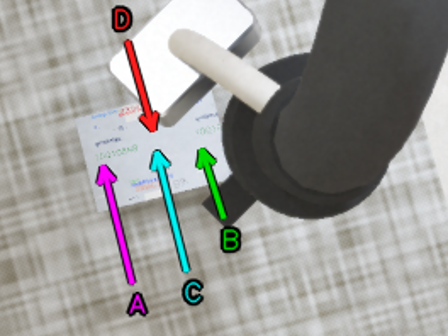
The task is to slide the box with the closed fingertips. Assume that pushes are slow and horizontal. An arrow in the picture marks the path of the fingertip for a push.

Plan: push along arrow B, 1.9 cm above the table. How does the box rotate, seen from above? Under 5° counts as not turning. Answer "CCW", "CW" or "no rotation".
CCW

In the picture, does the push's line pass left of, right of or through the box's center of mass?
Right of it

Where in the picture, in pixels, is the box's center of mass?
[155, 149]

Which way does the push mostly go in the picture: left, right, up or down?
up

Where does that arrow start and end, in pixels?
From [223, 216] to [202, 151]
